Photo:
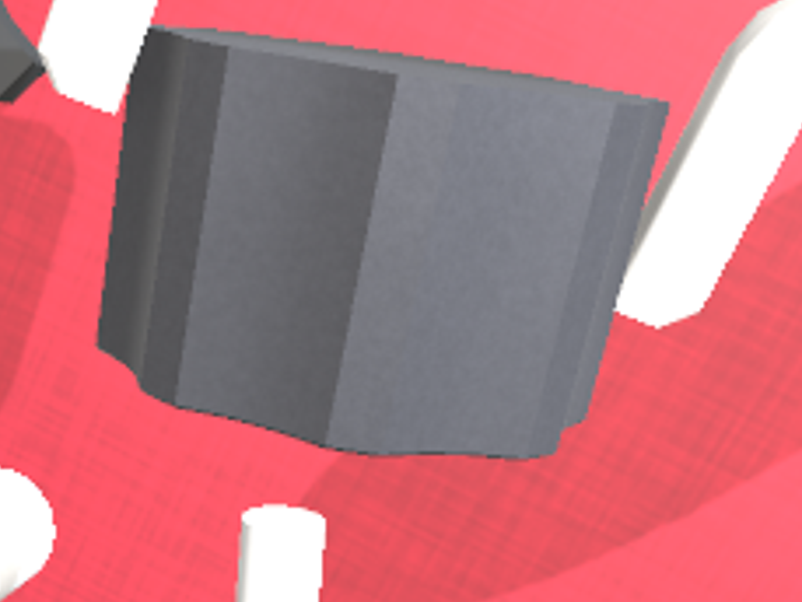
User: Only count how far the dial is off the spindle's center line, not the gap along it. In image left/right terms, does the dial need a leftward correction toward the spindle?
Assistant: Yes
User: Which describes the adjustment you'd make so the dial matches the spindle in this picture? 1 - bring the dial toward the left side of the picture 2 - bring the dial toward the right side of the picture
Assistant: 1
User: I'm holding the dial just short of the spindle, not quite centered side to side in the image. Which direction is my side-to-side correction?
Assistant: Leftward.
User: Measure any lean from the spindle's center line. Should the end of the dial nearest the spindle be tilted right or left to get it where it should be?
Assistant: right
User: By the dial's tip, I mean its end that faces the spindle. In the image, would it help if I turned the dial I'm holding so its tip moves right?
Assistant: Yes
